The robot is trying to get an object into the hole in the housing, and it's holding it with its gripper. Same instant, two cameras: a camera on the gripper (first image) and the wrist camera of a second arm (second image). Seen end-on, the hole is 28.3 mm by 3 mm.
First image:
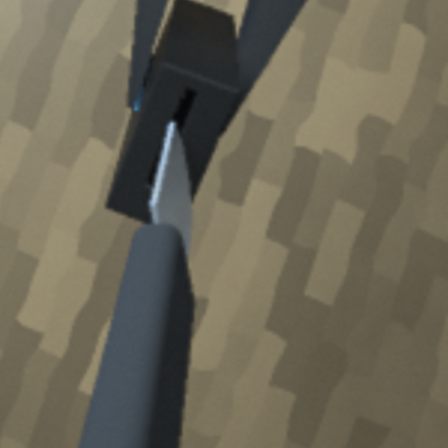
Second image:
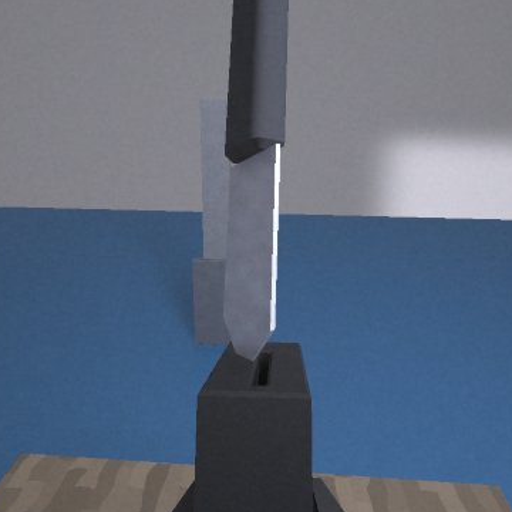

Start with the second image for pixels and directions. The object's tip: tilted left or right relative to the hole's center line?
Left
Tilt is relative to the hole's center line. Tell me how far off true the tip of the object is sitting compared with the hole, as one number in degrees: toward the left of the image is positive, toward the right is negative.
2°
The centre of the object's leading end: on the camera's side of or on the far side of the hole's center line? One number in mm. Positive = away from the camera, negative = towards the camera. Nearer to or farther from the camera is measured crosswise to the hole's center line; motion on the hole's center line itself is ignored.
3
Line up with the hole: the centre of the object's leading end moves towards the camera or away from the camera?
Towards
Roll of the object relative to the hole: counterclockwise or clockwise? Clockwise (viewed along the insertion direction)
Counterclockwise
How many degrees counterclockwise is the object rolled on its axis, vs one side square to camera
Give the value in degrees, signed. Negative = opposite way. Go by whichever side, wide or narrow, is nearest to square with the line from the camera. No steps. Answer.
26
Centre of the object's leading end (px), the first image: (184, 158)
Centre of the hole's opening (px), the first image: (172, 140)
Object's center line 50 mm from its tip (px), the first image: (164, 267)
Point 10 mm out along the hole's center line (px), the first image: (169, 156)
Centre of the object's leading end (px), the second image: (244, 356)
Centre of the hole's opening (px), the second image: (262, 364)
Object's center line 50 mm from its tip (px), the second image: (252, 154)
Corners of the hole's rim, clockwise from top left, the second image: (259, 350), (270, 350), (266, 385), (251, 384)
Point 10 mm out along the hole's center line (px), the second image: (262, 319)
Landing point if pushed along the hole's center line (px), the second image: (244, 360)
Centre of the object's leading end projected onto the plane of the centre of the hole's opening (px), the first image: (184, 157)
